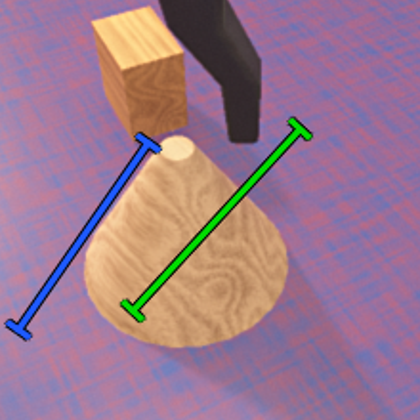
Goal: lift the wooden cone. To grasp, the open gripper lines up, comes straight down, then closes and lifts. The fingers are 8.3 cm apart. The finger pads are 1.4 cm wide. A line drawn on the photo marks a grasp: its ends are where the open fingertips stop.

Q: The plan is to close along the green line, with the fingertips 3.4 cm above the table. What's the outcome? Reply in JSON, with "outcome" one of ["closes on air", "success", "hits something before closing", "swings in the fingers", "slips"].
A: {"outcome": "slips"}
